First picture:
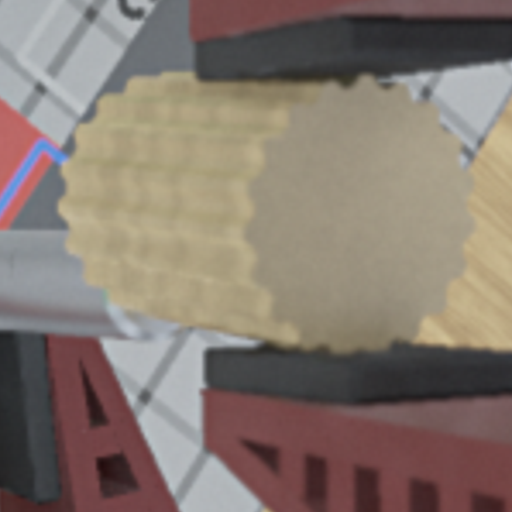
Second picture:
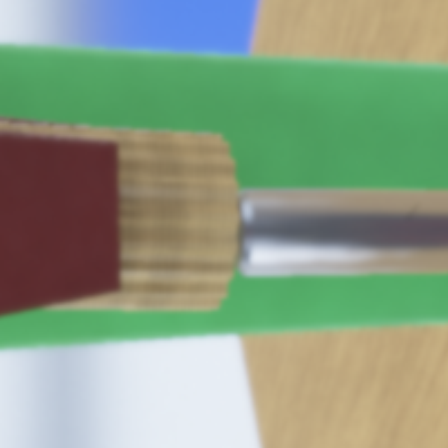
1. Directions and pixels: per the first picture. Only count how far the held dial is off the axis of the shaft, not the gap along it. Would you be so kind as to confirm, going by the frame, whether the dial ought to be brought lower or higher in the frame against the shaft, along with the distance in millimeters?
Lower, 5.8 mm

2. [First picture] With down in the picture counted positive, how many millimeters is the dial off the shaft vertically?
-5.8 mm

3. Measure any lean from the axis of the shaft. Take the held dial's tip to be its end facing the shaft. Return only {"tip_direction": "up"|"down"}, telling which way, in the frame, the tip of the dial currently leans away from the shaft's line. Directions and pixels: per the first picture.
{"tip_direction": "up"}

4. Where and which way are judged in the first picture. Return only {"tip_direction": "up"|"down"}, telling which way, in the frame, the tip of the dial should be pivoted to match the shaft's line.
{"tip_direction": "down"}

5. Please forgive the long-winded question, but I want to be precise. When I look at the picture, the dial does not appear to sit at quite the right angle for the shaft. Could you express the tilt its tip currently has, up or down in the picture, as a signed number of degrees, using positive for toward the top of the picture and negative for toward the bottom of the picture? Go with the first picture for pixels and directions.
+5°

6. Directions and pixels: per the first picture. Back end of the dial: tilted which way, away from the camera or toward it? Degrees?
Away from the camera, 3°
